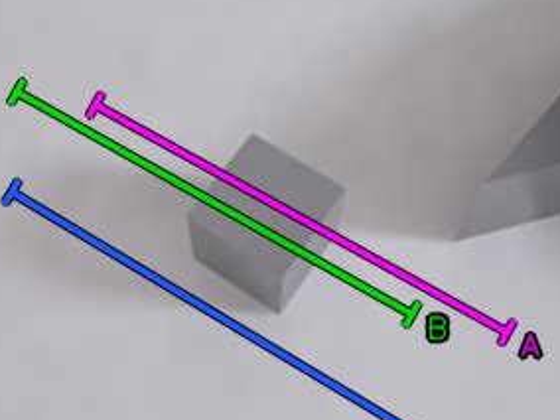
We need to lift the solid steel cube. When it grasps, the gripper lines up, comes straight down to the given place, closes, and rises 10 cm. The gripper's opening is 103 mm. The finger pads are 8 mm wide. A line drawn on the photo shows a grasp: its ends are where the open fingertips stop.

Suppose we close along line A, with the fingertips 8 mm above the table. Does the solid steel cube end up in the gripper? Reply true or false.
true
